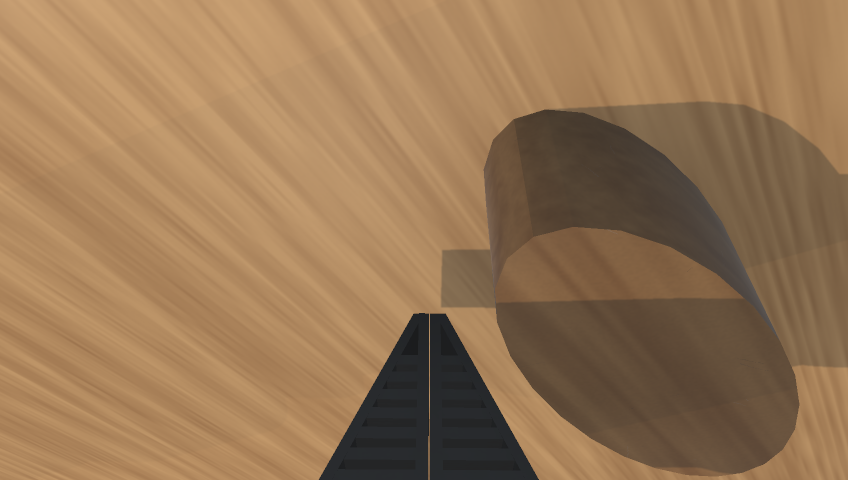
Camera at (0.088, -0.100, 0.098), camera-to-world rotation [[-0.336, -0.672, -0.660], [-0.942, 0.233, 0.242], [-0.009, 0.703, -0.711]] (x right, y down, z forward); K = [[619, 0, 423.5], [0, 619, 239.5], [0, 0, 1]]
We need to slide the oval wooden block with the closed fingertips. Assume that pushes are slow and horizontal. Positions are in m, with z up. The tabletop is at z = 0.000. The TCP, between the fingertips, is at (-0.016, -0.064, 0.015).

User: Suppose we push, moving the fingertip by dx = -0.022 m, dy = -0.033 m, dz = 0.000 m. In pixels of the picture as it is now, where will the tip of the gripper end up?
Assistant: (595, 361)

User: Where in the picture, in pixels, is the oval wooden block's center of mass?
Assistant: (642, 317)

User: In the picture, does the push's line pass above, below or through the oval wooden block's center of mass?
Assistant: Below it

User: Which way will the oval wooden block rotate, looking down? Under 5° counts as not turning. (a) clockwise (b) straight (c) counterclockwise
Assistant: c
